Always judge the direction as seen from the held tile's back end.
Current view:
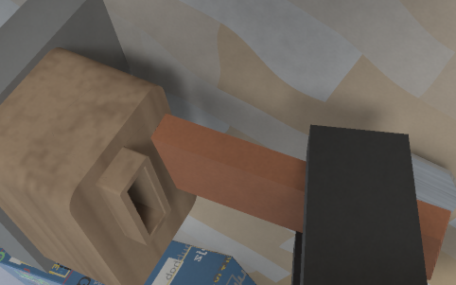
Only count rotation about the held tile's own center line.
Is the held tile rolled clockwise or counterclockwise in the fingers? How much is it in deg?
Counterclockwise, 21 deg
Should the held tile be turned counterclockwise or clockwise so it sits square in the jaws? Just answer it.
Clockwise
